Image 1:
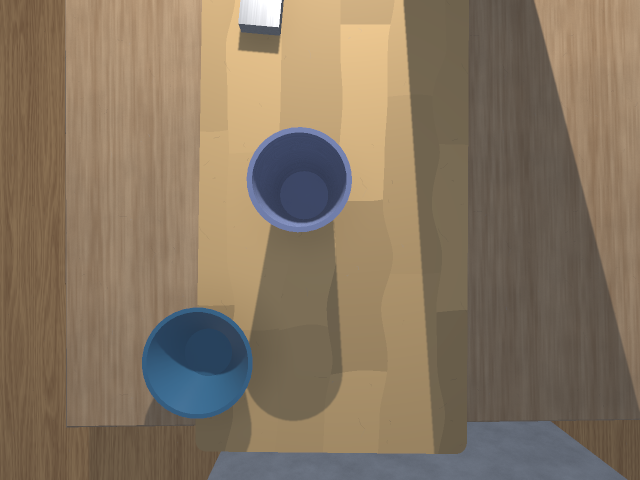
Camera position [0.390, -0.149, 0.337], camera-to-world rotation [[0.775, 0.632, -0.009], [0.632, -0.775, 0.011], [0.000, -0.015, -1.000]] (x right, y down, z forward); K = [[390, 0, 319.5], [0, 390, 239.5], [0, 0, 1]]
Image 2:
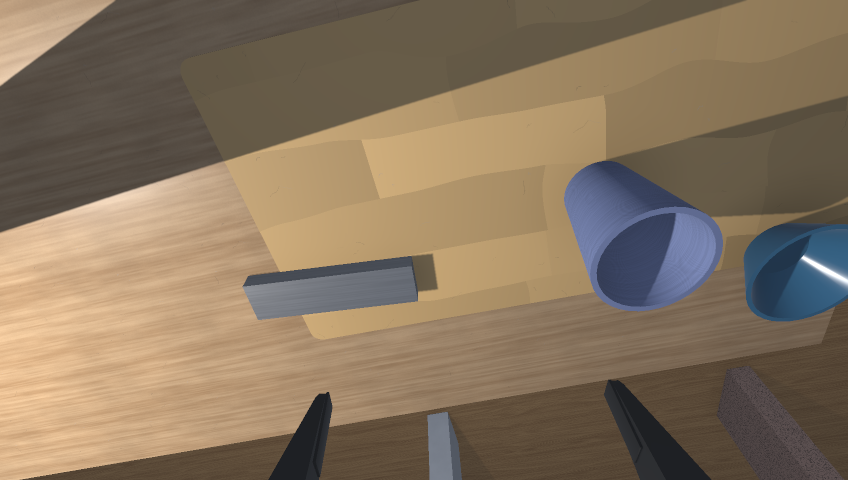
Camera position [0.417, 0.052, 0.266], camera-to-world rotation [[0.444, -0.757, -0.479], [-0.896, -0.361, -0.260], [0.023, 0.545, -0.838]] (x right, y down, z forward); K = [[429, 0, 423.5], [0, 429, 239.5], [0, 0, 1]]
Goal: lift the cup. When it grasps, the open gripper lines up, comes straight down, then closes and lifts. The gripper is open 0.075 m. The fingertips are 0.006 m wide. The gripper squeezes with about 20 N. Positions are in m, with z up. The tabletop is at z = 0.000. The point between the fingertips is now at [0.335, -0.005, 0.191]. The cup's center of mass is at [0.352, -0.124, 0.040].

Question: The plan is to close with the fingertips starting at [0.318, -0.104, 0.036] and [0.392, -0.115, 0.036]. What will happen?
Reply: It's held firmly, and lifts cleanly.
